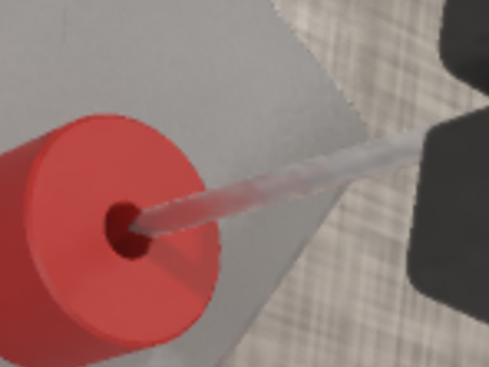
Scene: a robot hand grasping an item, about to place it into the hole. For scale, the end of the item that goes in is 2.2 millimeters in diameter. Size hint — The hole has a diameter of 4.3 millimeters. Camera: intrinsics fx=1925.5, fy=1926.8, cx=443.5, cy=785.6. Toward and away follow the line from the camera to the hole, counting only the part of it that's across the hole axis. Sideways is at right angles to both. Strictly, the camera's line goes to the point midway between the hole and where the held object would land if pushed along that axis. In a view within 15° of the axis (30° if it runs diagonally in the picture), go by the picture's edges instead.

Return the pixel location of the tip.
(130, 228)
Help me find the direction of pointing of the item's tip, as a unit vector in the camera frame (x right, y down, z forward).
[-0.62, -0.09, 0.78]
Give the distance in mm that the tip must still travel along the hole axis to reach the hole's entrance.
0.2 mm
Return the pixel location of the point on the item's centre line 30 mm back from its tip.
(358, 163)
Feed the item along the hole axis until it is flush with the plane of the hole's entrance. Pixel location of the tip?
(129, 228)
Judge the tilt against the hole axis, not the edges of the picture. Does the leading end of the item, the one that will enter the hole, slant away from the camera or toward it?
away
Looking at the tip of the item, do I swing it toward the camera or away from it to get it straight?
Toward
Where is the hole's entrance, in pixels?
(129, 230)
